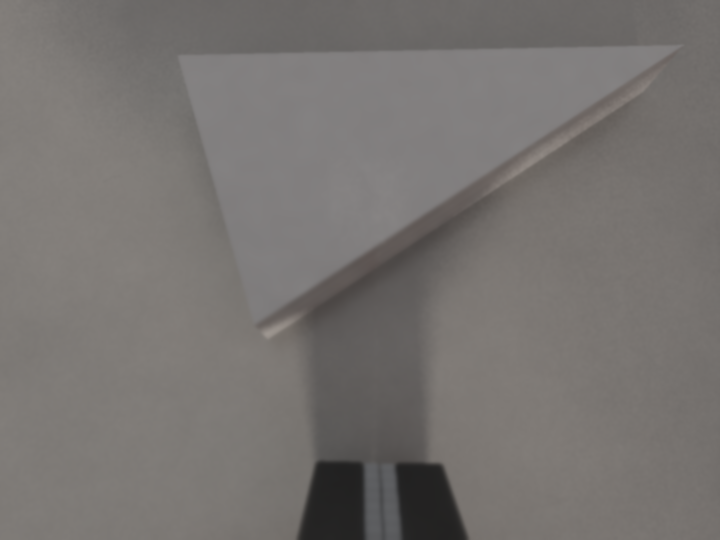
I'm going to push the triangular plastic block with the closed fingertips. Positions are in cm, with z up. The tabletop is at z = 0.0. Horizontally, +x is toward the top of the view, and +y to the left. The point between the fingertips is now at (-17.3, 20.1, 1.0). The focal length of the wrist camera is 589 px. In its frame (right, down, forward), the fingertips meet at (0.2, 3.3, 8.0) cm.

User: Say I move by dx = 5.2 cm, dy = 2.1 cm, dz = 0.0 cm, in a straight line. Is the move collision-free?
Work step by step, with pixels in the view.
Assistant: Path of the gripper's tip: (377, 512) to (240, 160)
Height above the table: 1.0 cm to 1.0 cm
After 2.1 cm, a finger hits the triangular plastic block at (261, 320).
Answer: No

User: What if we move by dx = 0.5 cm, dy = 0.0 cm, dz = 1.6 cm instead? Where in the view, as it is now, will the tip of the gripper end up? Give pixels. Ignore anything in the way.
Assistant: (383, 481)

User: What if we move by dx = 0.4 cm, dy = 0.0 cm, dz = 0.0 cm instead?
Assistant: (377, 483)
